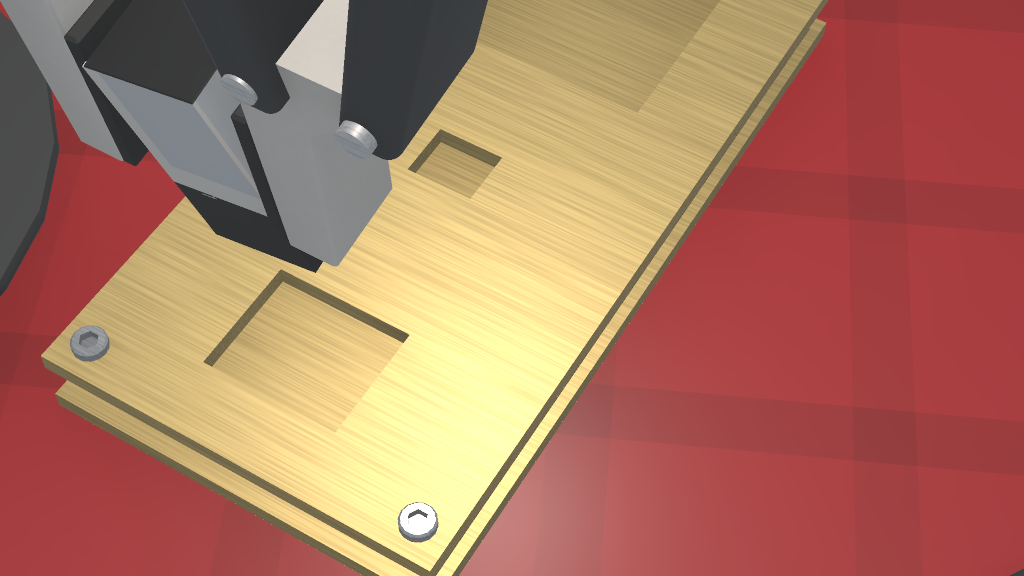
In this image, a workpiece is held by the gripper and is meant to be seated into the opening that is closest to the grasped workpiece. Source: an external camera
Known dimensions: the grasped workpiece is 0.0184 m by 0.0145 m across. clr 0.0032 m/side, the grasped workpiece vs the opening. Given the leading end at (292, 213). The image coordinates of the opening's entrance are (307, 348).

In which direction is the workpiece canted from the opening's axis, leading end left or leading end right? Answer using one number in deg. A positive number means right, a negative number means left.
17

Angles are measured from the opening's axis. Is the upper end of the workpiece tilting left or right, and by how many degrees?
Left, 17 degrees

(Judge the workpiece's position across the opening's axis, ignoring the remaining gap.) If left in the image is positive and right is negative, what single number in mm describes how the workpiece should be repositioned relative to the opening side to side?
+0.8 mm

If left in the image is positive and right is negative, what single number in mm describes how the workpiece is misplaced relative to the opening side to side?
-0.8 mm

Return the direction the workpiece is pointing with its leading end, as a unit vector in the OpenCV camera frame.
[0.27, 0.49, 0.83]

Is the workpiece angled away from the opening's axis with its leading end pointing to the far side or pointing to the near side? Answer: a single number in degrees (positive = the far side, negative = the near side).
2

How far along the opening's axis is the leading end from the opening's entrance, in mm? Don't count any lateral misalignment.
30.7 mm

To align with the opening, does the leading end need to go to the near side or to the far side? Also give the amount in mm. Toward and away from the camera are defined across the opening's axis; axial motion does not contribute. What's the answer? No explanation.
Near side, 2.8 mm

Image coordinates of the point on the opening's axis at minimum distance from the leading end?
(288, 228)

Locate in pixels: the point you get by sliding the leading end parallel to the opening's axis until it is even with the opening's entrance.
(310, 333)

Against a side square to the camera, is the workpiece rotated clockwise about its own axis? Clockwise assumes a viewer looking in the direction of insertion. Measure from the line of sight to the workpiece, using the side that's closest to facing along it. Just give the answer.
No

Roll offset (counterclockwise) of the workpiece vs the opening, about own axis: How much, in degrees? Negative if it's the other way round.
0

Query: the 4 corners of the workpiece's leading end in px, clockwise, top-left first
(269, 155), (368, 190), (316, 273), (216, 234)
